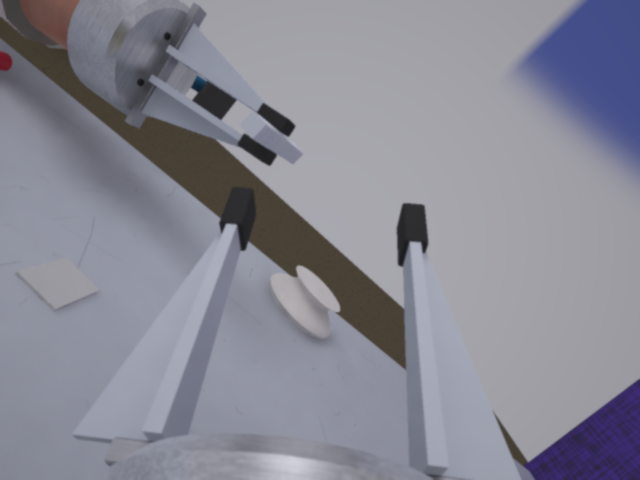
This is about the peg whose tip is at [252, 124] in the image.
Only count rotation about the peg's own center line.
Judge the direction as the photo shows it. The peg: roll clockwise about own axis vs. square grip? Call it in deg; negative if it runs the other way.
12
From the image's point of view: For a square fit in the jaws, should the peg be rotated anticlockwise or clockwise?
anticlockwise
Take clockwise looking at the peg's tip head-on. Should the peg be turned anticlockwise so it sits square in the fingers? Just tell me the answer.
yes
